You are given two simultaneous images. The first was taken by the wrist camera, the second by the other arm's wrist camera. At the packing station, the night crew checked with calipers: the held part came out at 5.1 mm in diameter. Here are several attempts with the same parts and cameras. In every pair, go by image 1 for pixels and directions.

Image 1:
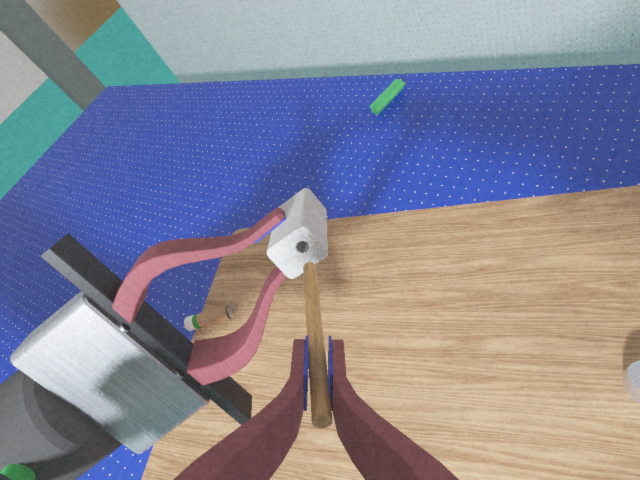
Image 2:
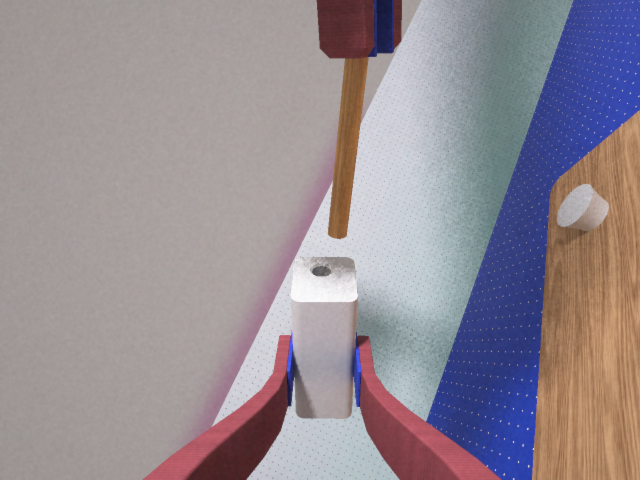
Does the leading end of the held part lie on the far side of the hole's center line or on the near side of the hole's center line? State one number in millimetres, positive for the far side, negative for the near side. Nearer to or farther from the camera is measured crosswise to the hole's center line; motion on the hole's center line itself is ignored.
2.7
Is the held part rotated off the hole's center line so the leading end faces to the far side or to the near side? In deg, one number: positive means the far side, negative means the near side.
-3
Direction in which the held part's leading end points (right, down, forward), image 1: [-0.06, -0.48, 0.88]

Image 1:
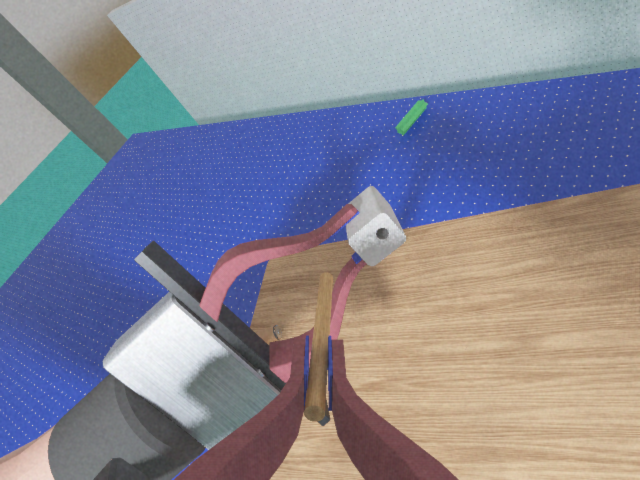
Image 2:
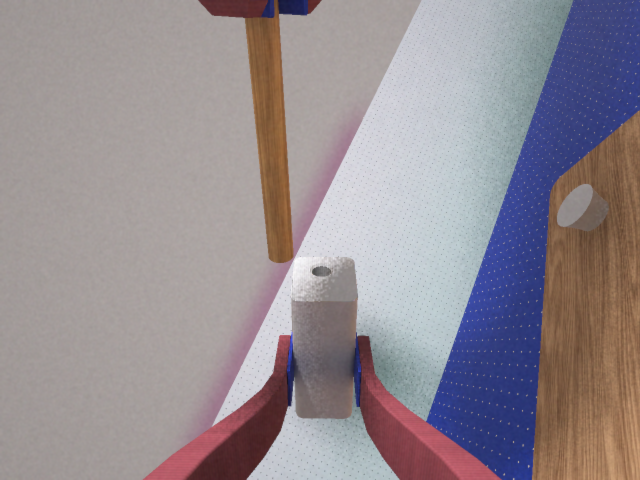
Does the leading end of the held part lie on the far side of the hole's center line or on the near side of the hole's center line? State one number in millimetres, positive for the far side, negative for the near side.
5.5
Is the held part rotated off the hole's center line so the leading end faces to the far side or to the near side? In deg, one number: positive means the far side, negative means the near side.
-1
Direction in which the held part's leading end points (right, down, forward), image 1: [0.06, -0.38, 0.92]

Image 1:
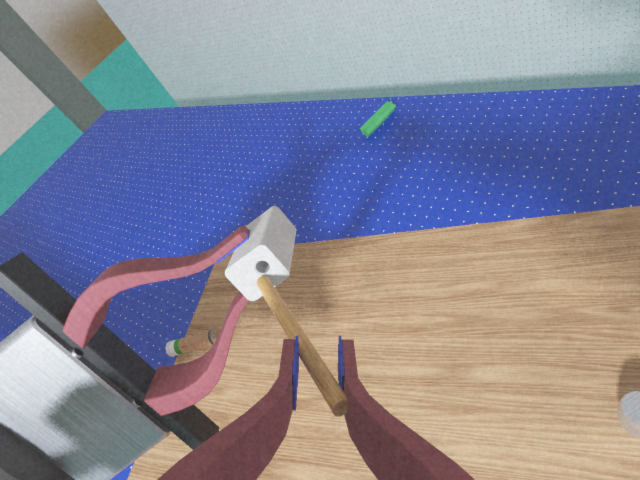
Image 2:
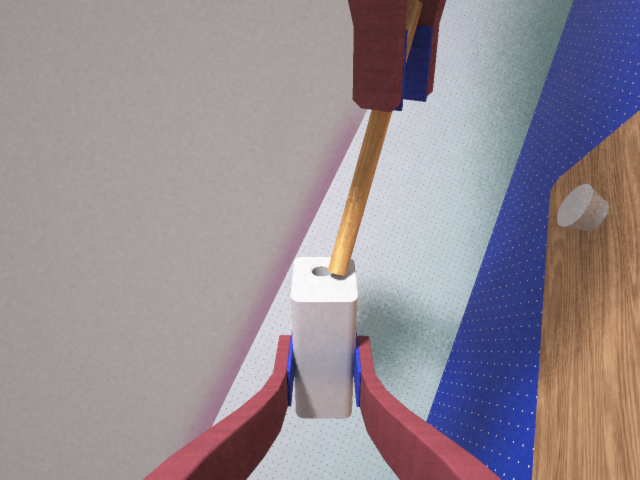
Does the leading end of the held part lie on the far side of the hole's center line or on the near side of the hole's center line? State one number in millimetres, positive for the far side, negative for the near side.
5.0
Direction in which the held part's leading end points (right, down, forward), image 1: [-0.39, -0.36, 0.85]

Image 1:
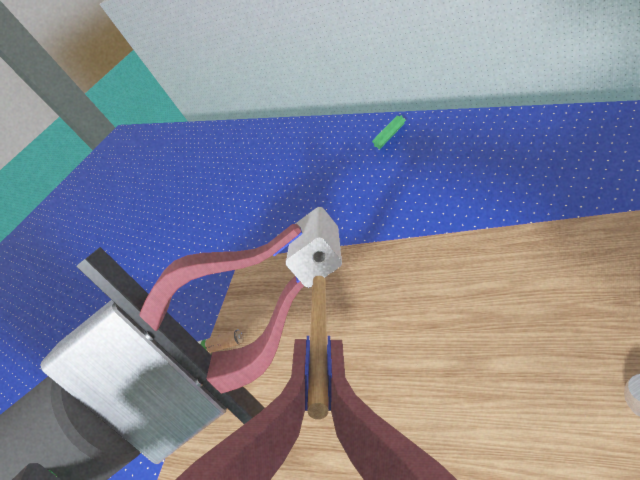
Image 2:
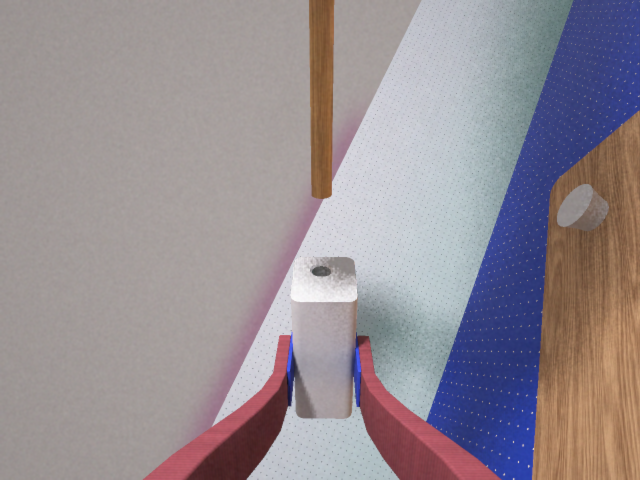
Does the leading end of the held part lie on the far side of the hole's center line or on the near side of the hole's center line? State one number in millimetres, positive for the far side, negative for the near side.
0.0
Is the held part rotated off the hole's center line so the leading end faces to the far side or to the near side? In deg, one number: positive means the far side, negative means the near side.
0
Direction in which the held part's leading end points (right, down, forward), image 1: [0.01, -0.36, 0.93]

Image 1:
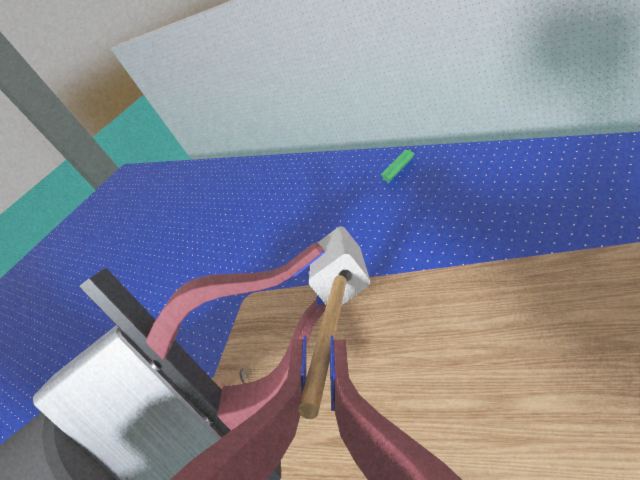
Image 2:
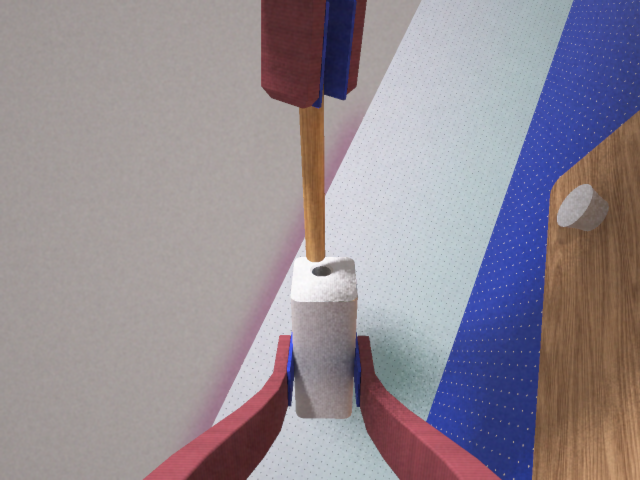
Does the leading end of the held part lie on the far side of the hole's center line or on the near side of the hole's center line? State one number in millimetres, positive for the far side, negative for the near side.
-0.4
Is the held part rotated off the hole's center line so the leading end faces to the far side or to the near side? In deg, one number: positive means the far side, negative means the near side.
-5
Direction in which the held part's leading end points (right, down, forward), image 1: [0.16, -0.36, 0.92]
